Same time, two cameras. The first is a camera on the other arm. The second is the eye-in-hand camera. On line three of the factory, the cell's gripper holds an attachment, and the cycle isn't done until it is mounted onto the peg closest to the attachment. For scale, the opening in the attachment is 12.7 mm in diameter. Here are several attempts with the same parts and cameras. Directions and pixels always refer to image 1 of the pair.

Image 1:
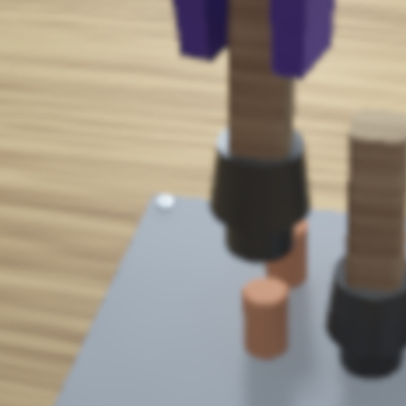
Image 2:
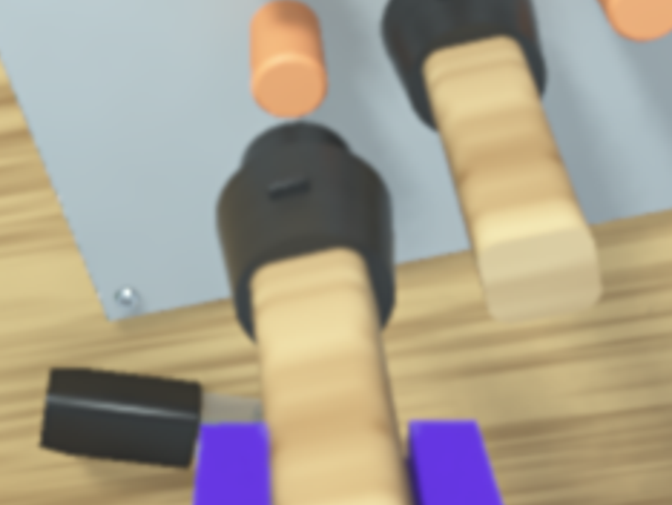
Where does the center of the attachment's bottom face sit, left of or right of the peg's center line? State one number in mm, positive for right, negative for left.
-1.0
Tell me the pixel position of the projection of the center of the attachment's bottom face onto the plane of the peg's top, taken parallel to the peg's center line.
(261, 297)
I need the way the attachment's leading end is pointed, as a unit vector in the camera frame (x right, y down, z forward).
[0.01, 0.82, 0.57]

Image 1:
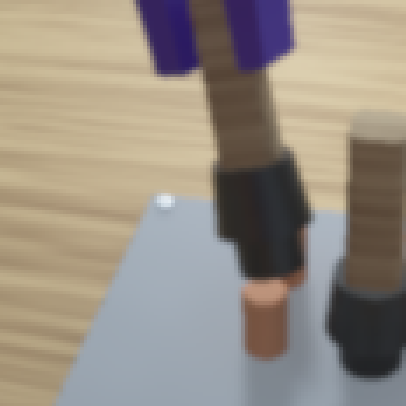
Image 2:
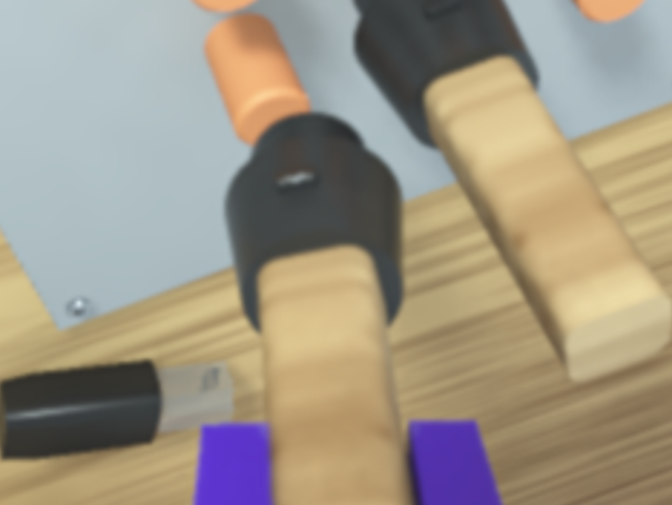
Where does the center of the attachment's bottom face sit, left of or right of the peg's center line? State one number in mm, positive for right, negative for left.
+2.2
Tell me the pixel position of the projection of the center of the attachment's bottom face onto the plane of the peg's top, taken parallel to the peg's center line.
(274, 293)
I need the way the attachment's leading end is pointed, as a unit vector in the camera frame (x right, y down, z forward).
[0.20, 0.93, 0.31]
